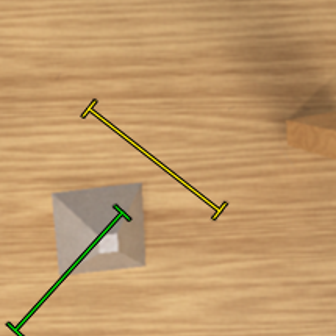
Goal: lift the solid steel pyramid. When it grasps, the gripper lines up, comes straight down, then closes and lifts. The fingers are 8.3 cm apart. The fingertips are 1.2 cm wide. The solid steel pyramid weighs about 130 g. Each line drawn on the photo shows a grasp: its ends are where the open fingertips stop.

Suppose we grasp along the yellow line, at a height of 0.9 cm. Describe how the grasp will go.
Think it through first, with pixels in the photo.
Open fingertips: (89, 108) and (219, 210)
Way in: clear.
Between the pads: nothing. They close 1.8 cm to the side of it.
Answer: The fingers miss it, and close on air.
